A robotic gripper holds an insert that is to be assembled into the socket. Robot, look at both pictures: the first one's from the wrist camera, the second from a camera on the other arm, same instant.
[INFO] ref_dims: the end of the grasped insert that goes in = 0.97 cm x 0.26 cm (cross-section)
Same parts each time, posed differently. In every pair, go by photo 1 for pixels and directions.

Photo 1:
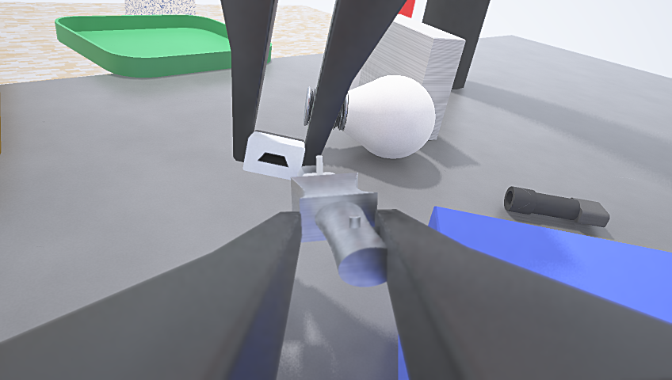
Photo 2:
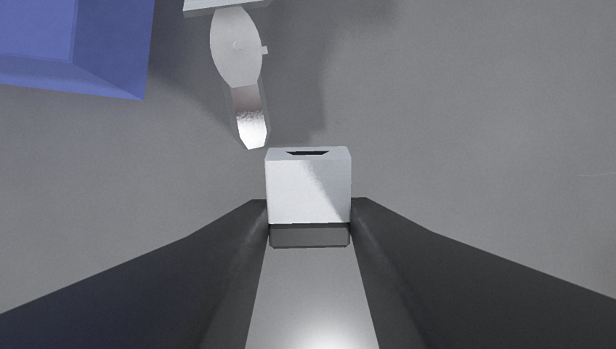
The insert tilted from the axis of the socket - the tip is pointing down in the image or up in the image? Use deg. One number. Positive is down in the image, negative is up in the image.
-3
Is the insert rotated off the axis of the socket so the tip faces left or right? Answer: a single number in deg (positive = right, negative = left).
-7
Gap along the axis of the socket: 1.7 mm

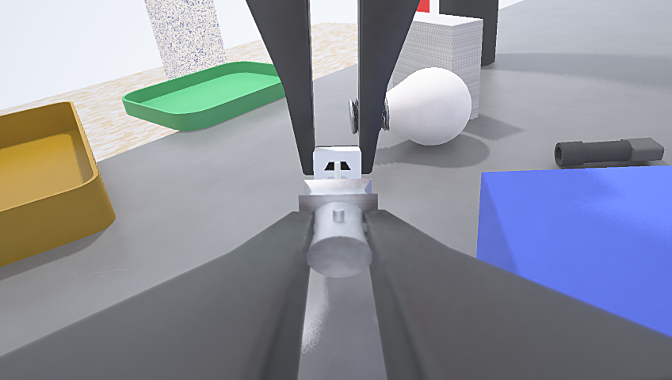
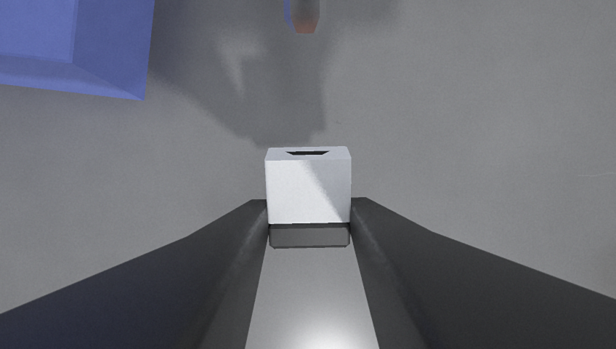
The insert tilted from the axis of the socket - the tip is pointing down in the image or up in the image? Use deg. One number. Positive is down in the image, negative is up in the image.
0
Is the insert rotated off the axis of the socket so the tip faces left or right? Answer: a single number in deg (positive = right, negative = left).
0
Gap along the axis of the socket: 28.4 mm

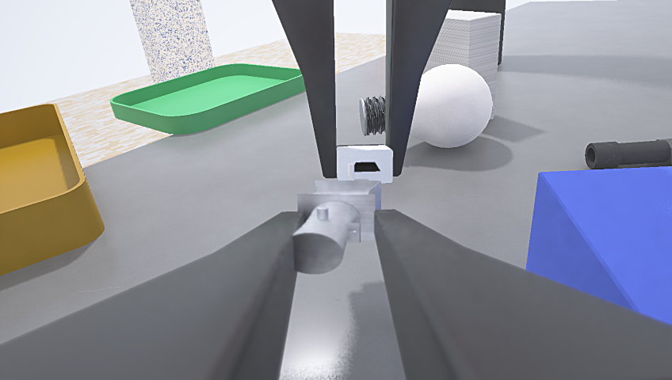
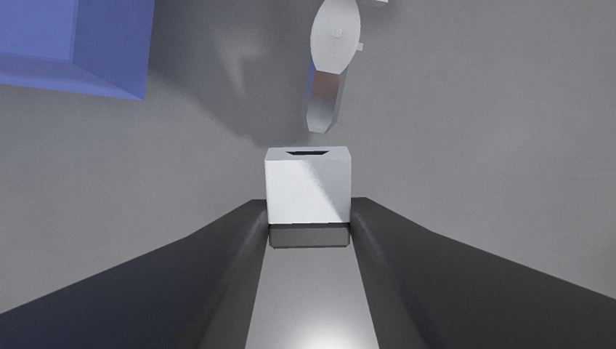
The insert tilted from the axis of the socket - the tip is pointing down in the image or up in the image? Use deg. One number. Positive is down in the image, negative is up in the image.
0
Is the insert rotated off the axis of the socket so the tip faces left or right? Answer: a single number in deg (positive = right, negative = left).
+11
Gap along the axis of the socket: 4.5 mm

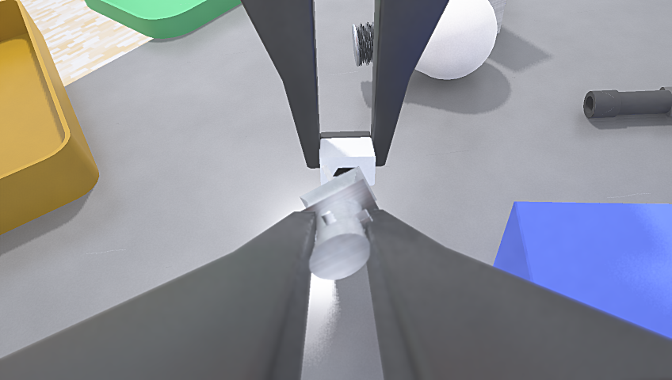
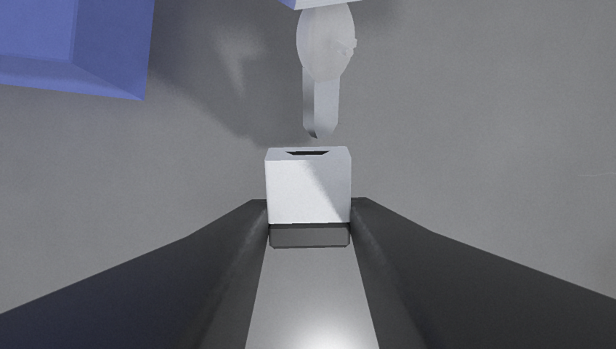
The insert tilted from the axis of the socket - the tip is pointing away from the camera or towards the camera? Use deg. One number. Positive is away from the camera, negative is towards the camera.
+20
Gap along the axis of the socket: 4.4 mm

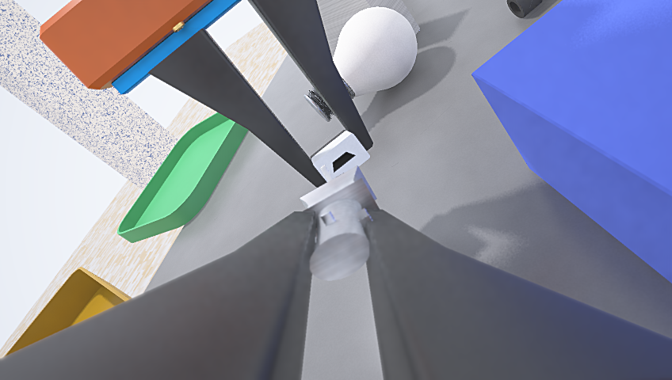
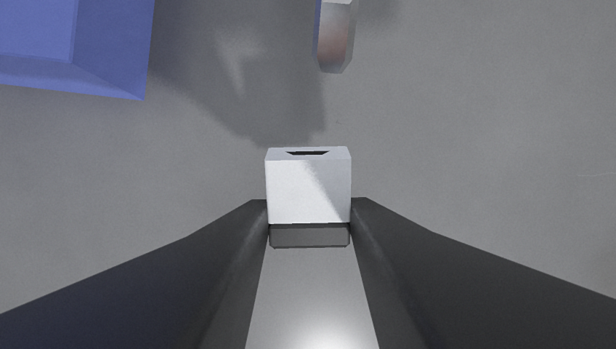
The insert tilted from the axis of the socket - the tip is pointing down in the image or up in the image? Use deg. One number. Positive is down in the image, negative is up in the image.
0
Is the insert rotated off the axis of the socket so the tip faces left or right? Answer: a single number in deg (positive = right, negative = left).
+7
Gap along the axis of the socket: 19.5 mm
